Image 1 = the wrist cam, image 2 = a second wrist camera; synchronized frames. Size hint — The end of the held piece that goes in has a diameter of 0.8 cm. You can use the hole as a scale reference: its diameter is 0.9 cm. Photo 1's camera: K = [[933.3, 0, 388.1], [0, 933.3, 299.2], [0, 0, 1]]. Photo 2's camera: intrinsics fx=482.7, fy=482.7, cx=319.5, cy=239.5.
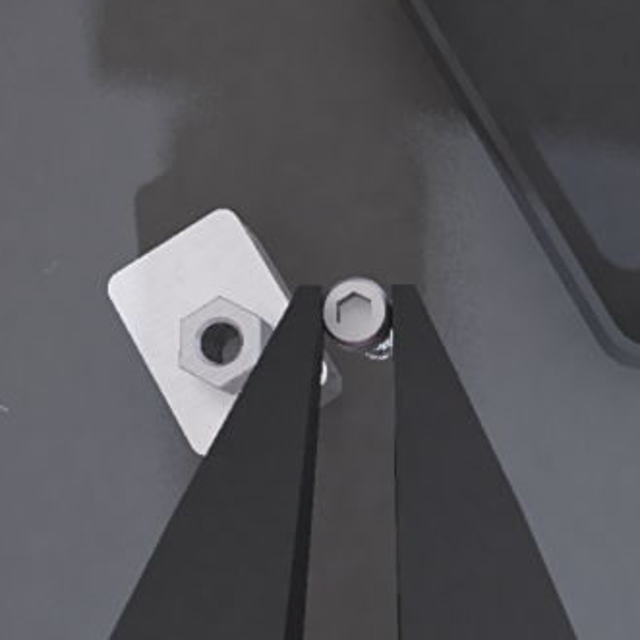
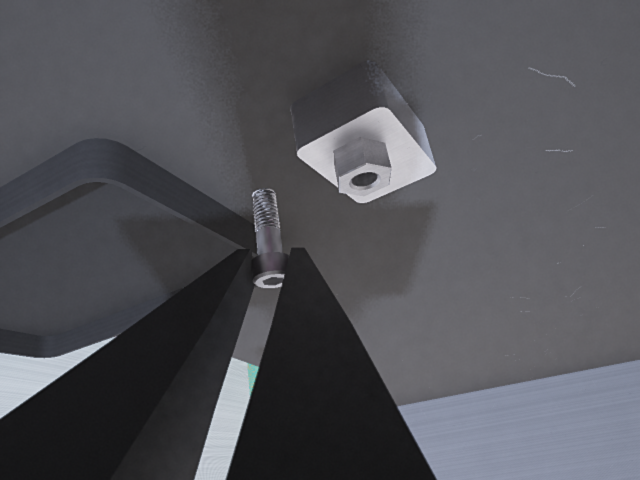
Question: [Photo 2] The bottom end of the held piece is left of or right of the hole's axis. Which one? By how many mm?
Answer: 34 mm left
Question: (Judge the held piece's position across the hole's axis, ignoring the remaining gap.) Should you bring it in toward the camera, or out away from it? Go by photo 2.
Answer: Out away from it
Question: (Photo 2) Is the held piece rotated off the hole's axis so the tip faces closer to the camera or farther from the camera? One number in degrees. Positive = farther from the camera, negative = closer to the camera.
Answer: 0
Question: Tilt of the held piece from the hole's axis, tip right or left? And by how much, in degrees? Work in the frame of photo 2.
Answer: 0°
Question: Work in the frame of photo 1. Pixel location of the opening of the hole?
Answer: (218,341)
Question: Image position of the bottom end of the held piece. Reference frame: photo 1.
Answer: (378,341)
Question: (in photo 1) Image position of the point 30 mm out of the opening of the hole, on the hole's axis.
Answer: (168,312)
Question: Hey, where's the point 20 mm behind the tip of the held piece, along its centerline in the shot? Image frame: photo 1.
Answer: (363,323)
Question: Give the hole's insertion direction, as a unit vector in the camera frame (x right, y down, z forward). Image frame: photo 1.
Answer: [0.12, 0.22, 0.97]
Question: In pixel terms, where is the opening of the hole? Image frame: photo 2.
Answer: (364,181)
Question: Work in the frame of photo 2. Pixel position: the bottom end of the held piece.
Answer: (263,194)
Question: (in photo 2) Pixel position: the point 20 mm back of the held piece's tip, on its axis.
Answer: (269,248)
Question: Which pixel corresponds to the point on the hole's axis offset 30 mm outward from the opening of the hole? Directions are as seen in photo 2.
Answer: (382,262)
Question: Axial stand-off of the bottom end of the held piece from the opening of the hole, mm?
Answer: 0 mm
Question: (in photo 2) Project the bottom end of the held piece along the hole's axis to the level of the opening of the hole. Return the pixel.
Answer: (263,193)
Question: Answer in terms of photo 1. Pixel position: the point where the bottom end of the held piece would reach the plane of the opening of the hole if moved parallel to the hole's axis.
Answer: (378,342)
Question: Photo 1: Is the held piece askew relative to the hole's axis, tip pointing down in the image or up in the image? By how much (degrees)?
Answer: 0°
